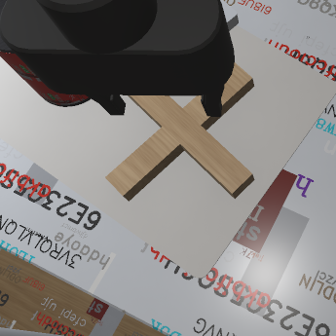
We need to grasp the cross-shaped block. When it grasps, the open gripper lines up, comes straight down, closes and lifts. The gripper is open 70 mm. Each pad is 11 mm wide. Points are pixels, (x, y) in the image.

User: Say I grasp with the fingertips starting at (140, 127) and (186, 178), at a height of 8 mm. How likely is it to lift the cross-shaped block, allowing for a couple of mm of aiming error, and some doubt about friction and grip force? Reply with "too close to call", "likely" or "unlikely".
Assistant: likely
